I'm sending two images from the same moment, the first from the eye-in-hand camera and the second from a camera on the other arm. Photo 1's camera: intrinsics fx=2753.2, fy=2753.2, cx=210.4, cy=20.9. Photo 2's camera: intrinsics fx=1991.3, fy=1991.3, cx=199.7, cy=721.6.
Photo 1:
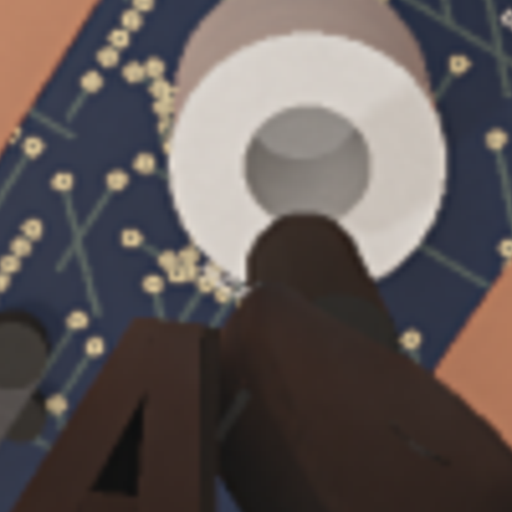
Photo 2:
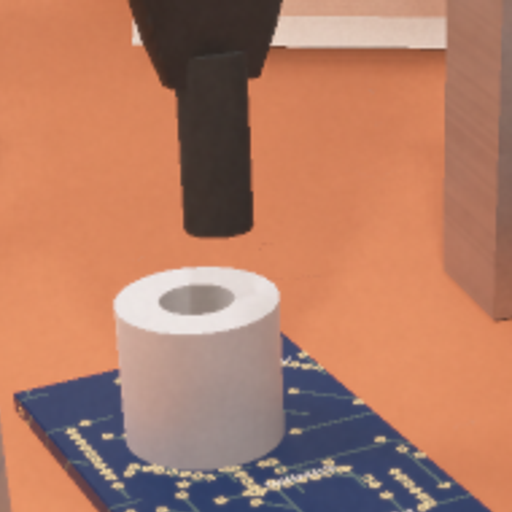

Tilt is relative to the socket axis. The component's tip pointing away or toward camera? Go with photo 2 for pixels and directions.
toward
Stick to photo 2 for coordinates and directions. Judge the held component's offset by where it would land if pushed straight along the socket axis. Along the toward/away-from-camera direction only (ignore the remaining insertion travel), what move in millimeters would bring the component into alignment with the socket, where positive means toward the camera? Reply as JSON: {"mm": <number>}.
{"mm": -2.6}
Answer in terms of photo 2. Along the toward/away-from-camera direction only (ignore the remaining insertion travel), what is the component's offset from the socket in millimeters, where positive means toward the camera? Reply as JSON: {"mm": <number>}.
{"mm": 2.6}
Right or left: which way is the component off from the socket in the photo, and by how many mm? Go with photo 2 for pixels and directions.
Right, 2.8 mm
